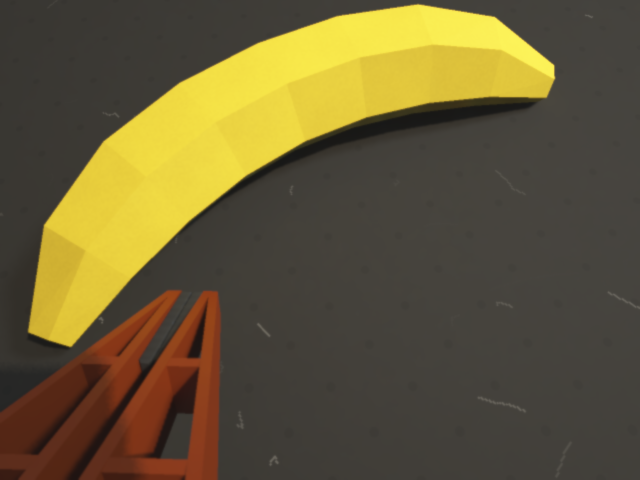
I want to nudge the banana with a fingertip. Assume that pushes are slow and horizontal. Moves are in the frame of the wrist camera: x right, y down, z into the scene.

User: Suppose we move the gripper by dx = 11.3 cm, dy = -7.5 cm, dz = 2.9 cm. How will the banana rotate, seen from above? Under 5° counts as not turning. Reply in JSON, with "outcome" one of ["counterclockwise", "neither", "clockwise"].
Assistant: {"outcome": "neither"}

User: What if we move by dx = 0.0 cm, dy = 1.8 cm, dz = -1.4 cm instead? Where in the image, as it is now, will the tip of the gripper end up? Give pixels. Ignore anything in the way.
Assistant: [169, 409]

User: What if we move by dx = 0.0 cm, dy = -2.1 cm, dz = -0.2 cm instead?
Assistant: [191, 209]

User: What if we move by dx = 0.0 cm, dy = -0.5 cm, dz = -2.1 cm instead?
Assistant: [156, 294]

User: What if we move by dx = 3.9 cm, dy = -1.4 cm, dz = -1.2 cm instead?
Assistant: [370, 244]

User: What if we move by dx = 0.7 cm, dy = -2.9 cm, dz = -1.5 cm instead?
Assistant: [206, 163]
